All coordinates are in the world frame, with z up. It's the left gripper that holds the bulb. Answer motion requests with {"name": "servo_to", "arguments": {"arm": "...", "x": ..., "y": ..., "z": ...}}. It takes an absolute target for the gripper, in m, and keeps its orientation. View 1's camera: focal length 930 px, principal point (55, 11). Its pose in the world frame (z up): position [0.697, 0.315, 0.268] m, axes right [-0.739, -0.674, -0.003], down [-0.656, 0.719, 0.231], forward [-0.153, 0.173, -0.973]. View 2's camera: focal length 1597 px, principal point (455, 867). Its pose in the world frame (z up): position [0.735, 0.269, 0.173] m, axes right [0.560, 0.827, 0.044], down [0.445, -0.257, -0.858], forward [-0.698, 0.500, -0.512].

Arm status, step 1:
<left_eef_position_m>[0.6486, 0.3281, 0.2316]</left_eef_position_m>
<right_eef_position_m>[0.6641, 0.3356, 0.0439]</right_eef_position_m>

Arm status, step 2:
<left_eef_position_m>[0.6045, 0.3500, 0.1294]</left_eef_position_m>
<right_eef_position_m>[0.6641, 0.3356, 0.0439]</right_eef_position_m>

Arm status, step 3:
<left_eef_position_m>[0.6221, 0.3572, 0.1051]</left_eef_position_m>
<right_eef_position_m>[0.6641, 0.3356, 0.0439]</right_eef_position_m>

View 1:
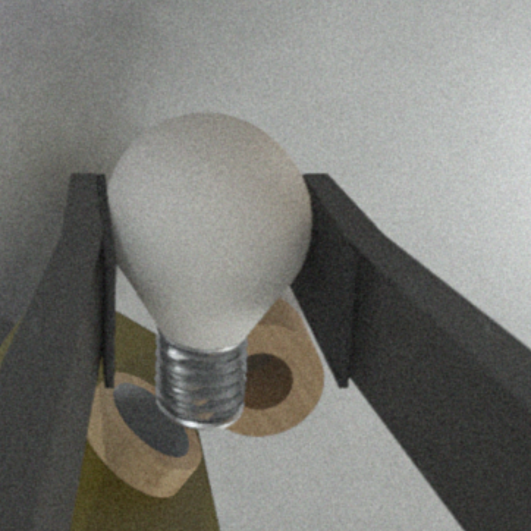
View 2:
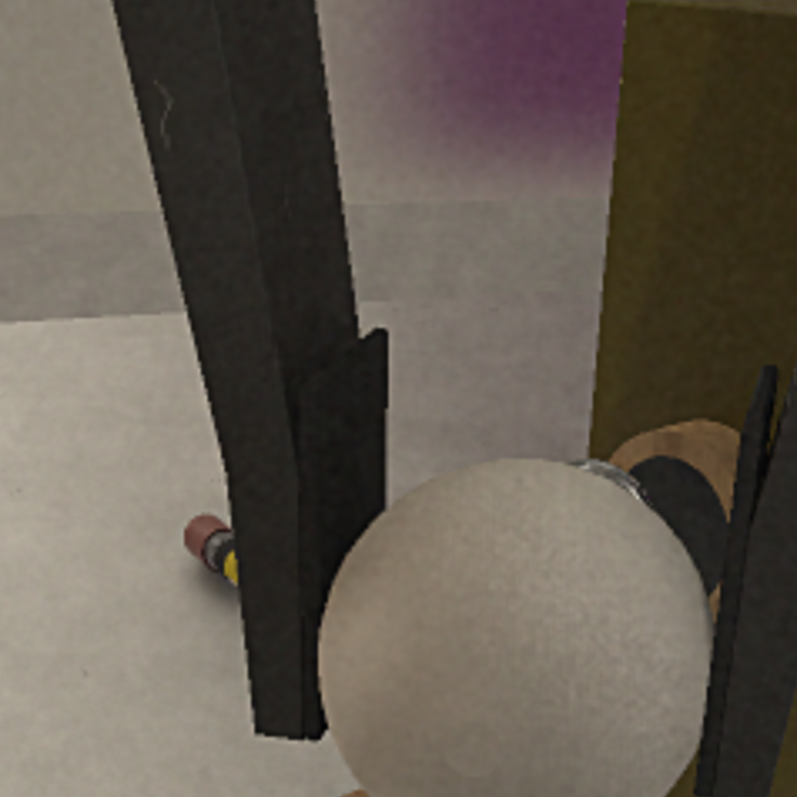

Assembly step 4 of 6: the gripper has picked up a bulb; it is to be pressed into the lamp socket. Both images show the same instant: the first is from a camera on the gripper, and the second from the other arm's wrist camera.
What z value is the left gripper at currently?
0.1051

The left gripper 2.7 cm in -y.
{"name": "servo_to", "arguments": {"arm": "left", "x": 0.6221, "y": 0.3302, "z": 0.1051}}

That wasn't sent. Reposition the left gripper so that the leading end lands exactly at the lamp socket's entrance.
{"name": "servo_to", "arguments": {"arm": "left", "x": 0.6260, "y": 0.3660, "z": 0.1043}}
